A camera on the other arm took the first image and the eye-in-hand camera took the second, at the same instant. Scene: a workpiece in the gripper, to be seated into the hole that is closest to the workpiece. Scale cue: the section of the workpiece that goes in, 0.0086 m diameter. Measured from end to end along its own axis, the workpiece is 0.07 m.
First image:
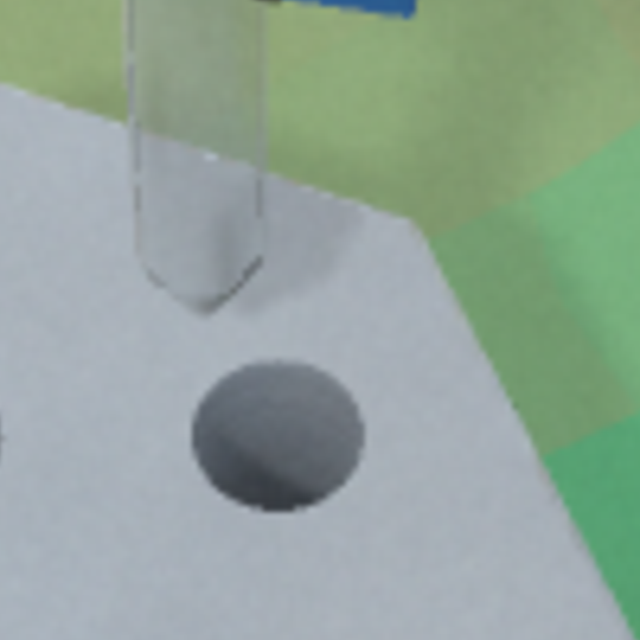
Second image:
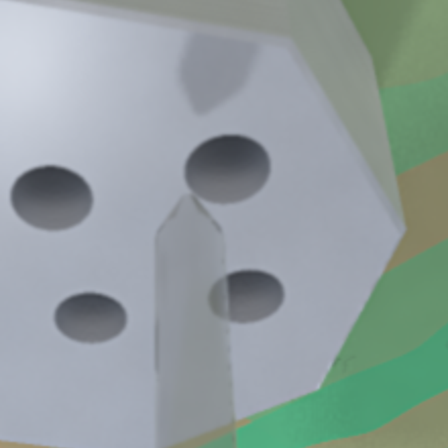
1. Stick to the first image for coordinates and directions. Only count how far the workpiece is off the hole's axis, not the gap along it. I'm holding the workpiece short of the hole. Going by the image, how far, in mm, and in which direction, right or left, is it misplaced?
4.9 mm, left
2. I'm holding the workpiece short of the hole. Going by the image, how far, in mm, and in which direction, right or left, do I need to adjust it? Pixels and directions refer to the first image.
4.9 mm, right
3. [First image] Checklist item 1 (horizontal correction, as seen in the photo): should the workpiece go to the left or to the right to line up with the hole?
Right
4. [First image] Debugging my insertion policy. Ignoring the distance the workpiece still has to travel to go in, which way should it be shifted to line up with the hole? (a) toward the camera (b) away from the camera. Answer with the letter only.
a
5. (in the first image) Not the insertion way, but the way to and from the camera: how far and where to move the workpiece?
4.5 mm closer to the camera
